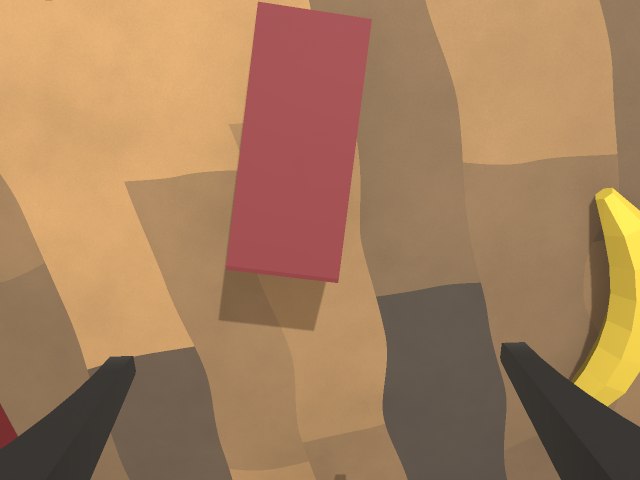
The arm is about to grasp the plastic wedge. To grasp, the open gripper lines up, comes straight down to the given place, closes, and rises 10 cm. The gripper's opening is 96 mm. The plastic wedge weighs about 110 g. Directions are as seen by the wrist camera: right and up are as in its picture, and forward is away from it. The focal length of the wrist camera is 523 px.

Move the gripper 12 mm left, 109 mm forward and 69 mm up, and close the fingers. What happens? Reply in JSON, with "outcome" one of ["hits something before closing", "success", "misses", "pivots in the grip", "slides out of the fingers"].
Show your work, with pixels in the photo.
Open fingertips: (190, 162) and (394, 156)
Their height above the table: 9 mm
Way in: clear.
The fingers overlap it by 18 mm from their tips.
Width at the pads: 52 mm
Once gripped, the pads press on it about 10° from head-on.
Weight: about 110 g
Center of mass: (294, 175), 7 mm horizontally from the middle of where it's gripped
The pads can hold that.
Answer: {"outcome": "success"}

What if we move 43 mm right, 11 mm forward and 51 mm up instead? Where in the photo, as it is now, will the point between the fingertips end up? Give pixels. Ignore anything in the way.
(471, 167)

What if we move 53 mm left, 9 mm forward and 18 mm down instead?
(126, 412)
